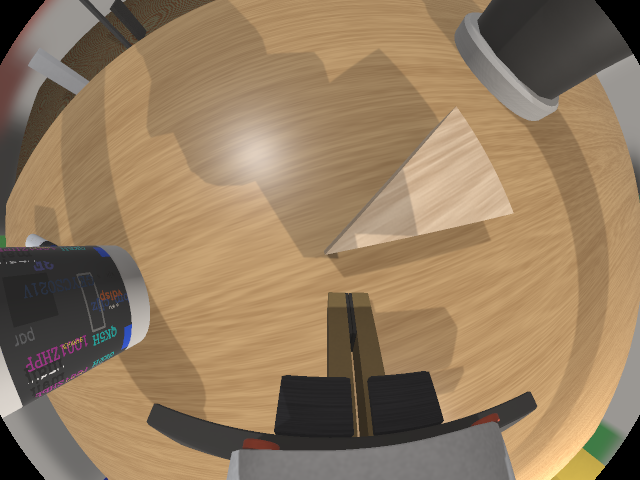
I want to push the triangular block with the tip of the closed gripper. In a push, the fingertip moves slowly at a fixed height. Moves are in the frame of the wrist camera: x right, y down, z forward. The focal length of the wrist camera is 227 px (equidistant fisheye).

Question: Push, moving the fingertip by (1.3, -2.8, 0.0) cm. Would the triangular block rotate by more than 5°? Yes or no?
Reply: Yes
